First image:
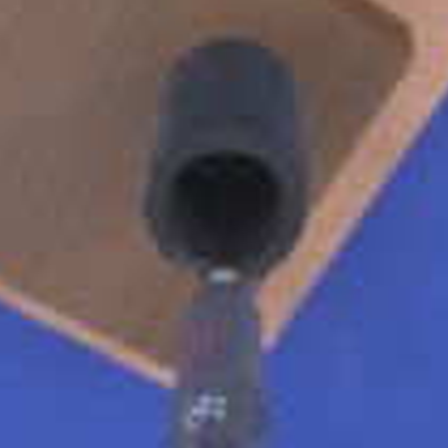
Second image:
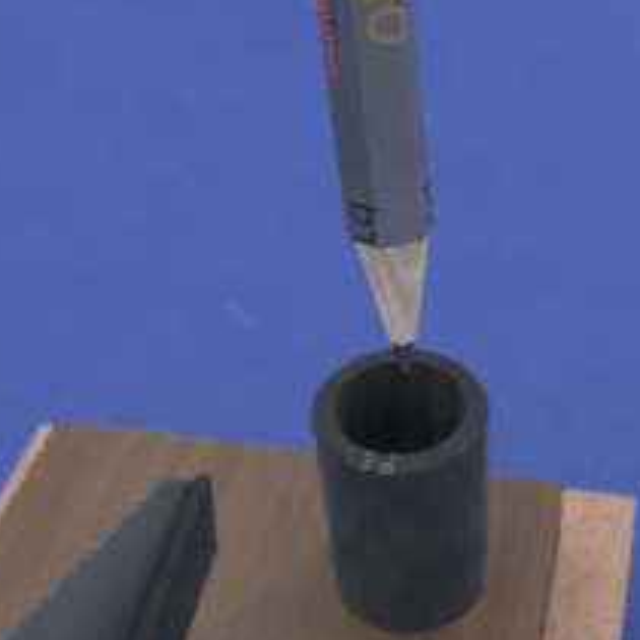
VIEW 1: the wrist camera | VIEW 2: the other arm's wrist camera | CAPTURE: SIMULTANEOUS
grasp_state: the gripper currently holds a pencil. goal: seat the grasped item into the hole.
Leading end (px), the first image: (223, 271)
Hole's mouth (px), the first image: (225, 209)
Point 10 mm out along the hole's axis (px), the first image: (223, 242)
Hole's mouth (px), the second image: (399, 406)
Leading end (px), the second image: (406, 371)
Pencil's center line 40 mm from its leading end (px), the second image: (370, 52)
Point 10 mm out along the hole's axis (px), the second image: (395, 349)
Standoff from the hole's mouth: 10.0 mm
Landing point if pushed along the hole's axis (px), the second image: (410, 428)
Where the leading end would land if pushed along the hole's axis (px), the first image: (225, 237)
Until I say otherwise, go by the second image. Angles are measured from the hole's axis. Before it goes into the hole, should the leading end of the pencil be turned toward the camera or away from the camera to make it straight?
away
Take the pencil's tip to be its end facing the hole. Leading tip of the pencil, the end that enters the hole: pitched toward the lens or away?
Toward the lens
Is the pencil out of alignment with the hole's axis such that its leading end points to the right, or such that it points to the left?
Right
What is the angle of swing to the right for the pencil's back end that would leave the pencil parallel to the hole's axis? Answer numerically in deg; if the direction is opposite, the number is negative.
+2
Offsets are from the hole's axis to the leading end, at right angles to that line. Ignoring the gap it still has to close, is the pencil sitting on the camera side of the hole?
Yes
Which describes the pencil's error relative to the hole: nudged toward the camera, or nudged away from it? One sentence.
It's nudged toward the camera.
